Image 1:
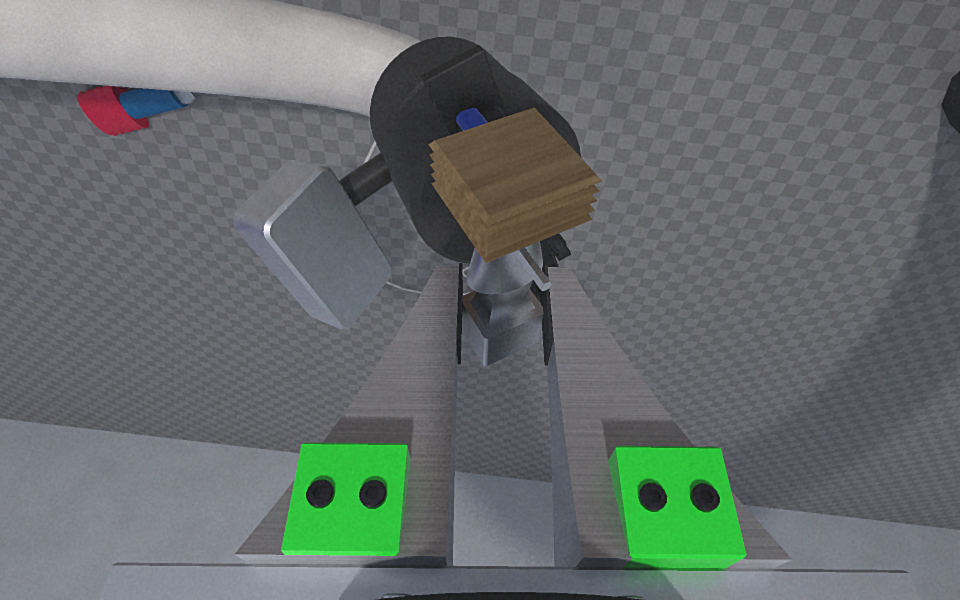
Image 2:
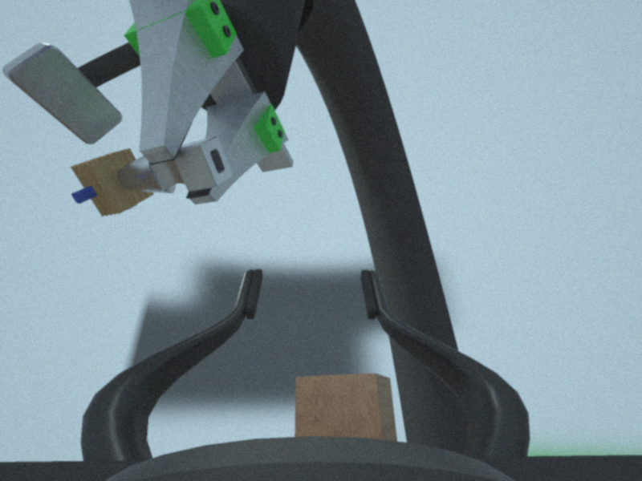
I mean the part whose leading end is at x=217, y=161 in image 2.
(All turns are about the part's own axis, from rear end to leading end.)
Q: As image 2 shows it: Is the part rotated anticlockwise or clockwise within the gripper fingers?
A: clockwise
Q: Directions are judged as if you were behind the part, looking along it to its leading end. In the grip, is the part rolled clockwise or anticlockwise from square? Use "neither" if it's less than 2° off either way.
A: anticlockwise
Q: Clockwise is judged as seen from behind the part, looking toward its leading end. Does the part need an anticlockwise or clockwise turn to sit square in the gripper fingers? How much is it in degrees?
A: clockwise, 28.3°
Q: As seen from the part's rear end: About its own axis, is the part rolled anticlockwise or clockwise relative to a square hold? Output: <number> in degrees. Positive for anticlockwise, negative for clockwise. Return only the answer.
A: 28.3
